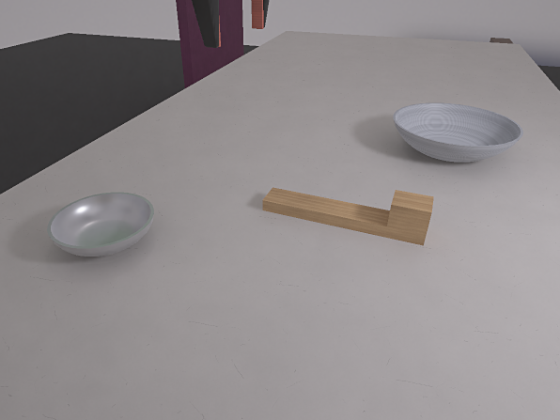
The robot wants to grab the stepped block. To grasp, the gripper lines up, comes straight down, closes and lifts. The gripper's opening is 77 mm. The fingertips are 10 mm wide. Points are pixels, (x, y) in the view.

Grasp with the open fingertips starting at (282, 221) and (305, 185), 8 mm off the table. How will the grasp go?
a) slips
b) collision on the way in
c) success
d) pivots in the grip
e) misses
c
